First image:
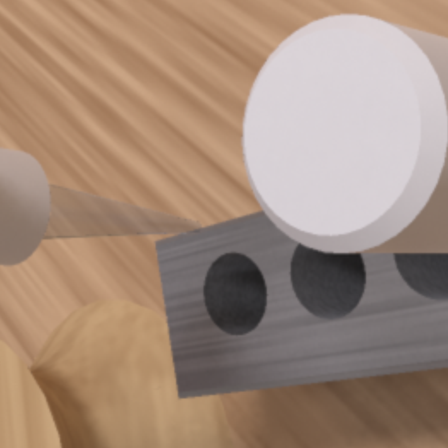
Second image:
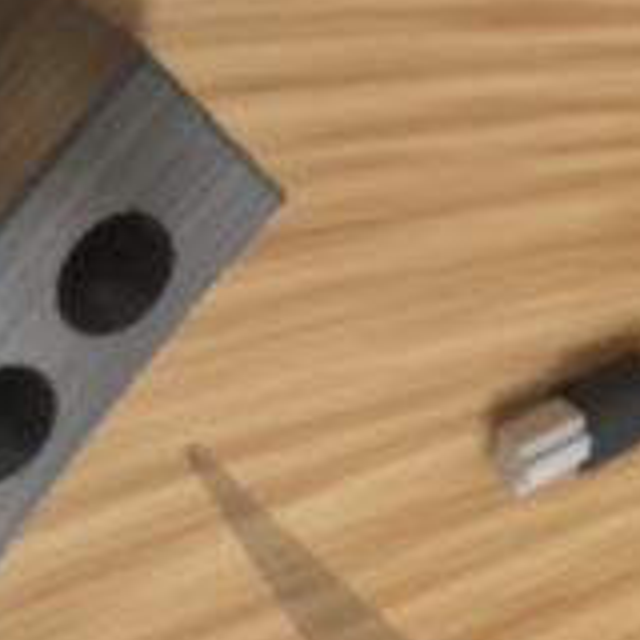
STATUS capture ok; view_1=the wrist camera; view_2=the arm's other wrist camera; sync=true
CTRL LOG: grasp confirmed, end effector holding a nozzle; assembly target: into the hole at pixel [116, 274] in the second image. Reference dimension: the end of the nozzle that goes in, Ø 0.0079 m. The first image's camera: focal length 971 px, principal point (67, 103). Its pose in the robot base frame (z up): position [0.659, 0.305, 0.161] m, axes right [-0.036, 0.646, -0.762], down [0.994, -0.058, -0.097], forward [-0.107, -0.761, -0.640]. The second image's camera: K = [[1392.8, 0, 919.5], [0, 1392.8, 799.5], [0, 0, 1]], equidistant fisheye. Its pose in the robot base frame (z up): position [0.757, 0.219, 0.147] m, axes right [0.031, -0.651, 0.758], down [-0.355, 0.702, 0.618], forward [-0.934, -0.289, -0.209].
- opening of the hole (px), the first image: (234, 293)
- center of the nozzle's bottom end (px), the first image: (197, 227)
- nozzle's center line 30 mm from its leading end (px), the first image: (50, 211)
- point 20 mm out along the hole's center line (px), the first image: (145, 297)
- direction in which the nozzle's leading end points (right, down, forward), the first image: [0.71, 0.15, 0.68]
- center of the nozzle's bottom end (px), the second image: (190, 449)
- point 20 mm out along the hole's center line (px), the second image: (218, 370)
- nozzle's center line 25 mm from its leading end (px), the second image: (331, 618)
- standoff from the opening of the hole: 15 mm
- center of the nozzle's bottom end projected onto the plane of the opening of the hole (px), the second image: (119, 377)
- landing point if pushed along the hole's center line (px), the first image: (260, 228)
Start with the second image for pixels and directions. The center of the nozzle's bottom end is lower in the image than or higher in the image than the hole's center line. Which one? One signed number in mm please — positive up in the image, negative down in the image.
-7
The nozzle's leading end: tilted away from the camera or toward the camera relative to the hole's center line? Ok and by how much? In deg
toward, 2°
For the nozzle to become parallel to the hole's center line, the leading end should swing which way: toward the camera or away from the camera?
away
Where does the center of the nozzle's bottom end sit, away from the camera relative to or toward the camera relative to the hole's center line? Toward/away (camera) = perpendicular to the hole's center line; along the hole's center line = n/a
away
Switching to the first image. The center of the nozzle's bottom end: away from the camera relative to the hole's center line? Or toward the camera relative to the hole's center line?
toward
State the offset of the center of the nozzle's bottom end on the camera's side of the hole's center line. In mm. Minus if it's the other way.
6
